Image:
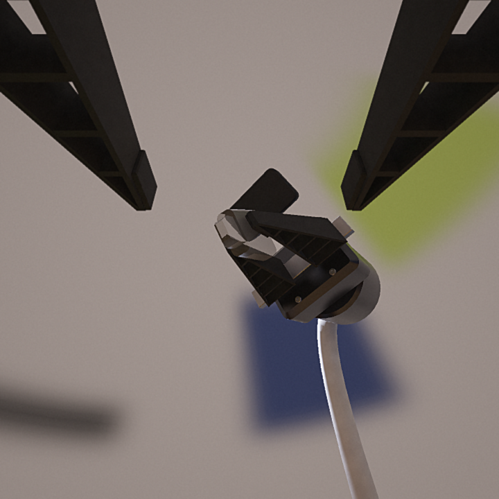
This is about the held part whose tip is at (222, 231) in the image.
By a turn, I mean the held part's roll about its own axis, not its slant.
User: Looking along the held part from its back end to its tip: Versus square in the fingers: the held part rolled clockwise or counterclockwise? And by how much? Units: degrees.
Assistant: 13° counterclockwise
